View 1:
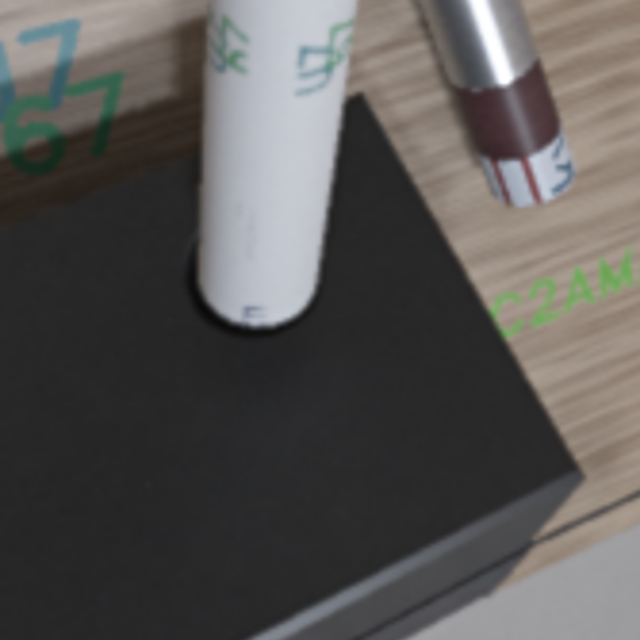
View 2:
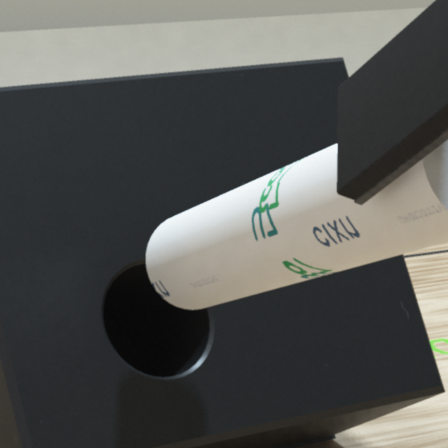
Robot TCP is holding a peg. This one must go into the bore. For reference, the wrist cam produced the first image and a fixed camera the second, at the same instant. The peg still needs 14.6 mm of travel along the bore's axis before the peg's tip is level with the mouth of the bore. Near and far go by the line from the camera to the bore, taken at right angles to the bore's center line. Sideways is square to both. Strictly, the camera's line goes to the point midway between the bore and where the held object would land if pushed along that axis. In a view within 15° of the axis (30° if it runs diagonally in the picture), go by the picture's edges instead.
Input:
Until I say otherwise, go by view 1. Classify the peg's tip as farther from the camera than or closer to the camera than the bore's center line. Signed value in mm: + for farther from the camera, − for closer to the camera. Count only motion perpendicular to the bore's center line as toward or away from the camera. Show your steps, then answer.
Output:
View 1: tip at (257, 273), bore at (253, 268)
View 2: tip at (191, 261), bore at (158, 318)
Let g be the gap along the axis, d the offset away from view 1's camera, and s the offset to the right in view 1
s ≈ 0.8 mm
In view 1 it looks -0.8 mm out along the axis: 0.41 g + 0.91 d = -0.8
In view 2 it looks 11.1 mm out along the axis: 0.5 g - 0.58 d - 0.64 s = 11.1
Solving: g = 14.6 mm, d = -7.4 mm
So: -7.4

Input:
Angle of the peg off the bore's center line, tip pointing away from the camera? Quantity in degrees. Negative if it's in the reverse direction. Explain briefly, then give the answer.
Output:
Tip at (257, 273)
50 mm back along its center line: (278, 44)
If it were straight, that would be at (257, 103)
The difference has a component of 63.1 px farther from the camera
At about 6.56 px/mm, that's 63.1 / 6.56 = 9.6 mm
Its tail end leans asin(9.6 / 50) = 11° that way, so its tip points closer to the camera
So: -11

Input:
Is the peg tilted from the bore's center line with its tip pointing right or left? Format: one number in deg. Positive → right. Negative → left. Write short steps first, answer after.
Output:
Tip at (257, 273)
50 mm back along its center line: (278, 44)
If it were straight, that would be at (257, 103)
The difference has a component of 22.4 px right
At about 7.91 px/mm, that's 22.4 / 7.91 = 2.8 mm
Its tail end leans asin(2.8 / 50) = 3° that way, so its tip points left
So: -3
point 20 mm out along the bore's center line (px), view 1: (252, 215)
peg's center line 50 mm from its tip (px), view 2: (304, 221)
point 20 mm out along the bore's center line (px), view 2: (204, 290)
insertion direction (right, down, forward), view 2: [-0.39, 0.29, 0.87]
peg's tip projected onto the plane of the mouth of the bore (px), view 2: (158, 283)
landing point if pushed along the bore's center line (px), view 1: (258, 309)
